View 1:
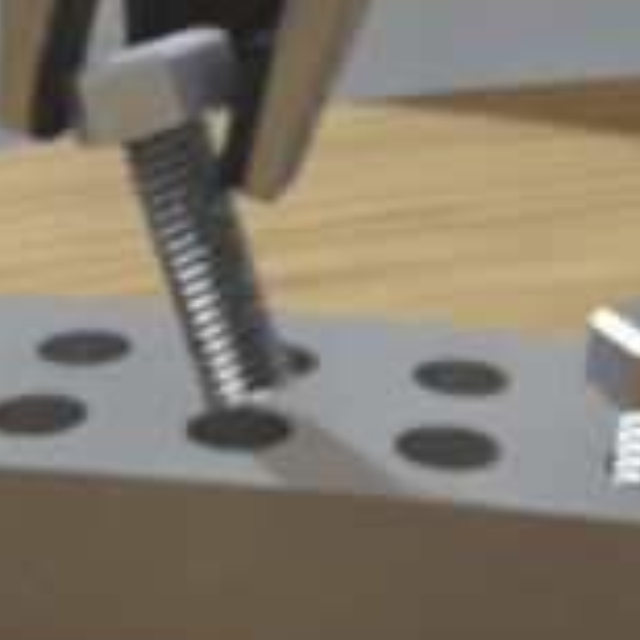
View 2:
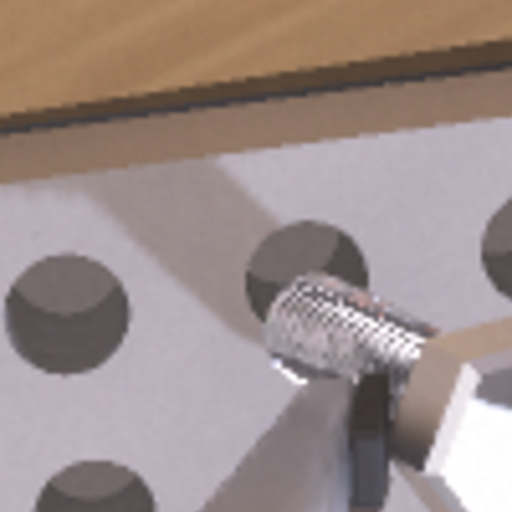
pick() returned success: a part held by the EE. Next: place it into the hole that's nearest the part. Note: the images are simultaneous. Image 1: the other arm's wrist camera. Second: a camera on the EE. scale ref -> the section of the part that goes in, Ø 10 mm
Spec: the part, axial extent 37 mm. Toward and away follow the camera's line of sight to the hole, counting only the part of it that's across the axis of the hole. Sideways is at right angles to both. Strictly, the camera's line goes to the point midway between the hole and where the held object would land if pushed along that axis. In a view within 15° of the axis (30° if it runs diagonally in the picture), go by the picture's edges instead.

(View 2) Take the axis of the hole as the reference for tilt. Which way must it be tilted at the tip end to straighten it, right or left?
right
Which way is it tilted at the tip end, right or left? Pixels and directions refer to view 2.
left
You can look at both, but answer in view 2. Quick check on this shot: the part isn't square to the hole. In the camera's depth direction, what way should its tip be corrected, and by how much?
Away from the camera, 8°
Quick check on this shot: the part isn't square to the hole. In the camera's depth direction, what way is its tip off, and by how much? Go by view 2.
Toward the camera, 8°
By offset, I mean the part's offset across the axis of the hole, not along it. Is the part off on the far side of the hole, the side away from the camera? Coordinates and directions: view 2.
Yes
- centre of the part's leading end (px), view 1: (248, 393)
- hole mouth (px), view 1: (238, 429)
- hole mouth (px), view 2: (307, 281)
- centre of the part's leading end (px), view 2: (310, 325)
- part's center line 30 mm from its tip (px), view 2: (481, 419)
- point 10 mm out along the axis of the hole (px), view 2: (319, 309)
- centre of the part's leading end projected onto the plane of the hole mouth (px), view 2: (307, 317)
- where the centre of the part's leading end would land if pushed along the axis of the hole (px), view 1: (247, 416)
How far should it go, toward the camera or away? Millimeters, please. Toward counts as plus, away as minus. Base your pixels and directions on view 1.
+3.3 mm
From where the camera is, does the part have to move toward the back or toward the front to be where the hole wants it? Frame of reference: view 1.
front
